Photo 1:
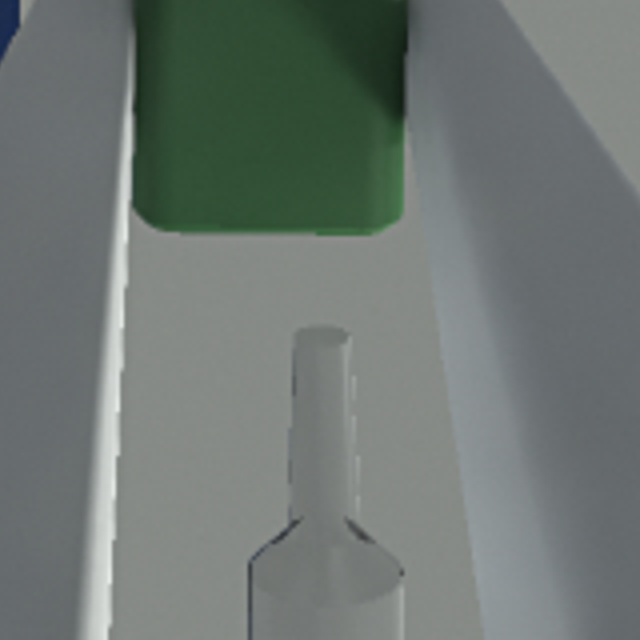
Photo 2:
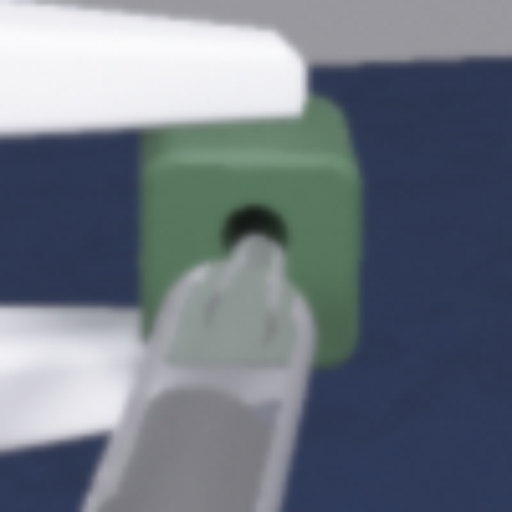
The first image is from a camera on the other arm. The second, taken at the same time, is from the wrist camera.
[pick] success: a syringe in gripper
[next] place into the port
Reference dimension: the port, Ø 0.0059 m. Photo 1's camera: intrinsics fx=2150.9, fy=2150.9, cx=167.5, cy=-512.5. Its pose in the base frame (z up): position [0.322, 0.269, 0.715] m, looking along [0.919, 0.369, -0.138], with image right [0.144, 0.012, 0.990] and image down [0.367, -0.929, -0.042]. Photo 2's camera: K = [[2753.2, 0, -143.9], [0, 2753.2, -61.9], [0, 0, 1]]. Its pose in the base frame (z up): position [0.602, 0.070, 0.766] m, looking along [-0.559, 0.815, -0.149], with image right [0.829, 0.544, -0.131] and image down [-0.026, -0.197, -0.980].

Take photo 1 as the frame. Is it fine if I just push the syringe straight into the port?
Not yet. Tilt the syringe's rear end 7.9 deg further from the camera, pivoting on its leading end. Shift the syringe 2.1 mm to the left. Then slide it straight in.
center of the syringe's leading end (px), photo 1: (322,335)
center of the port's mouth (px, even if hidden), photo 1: (297,182)
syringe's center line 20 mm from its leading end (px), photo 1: (325,598)
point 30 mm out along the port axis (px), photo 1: (291,550)
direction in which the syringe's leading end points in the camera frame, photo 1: [-0.01, -1.00, 0.04]
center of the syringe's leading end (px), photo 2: (257,261)
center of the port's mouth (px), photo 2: (254,236)
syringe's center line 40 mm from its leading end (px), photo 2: (203,443)
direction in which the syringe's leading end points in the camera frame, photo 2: [0.23, -0.20, 0.95]
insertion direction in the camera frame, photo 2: [0.09, -0.23, 0.97]
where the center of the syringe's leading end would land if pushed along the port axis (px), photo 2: (251,214)
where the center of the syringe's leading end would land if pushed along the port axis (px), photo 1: (324,185)
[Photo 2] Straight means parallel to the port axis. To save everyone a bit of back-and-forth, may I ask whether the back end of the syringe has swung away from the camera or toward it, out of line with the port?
Toward
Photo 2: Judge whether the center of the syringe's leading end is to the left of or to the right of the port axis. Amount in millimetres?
0.0 mm
